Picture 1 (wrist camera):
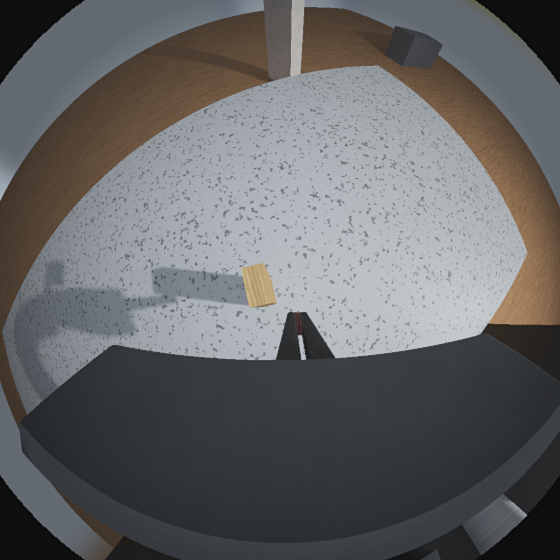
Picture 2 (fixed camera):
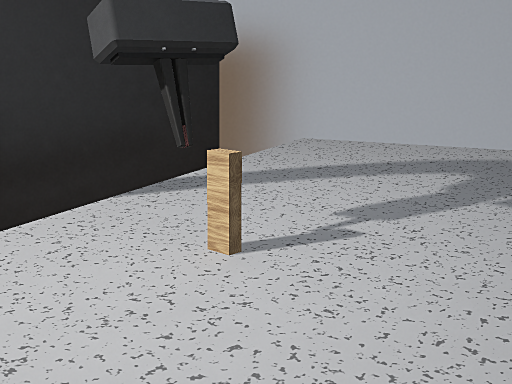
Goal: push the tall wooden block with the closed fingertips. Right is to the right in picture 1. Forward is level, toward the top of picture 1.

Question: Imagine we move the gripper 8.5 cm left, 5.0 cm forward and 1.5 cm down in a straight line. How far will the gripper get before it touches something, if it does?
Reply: About 2.2 cm
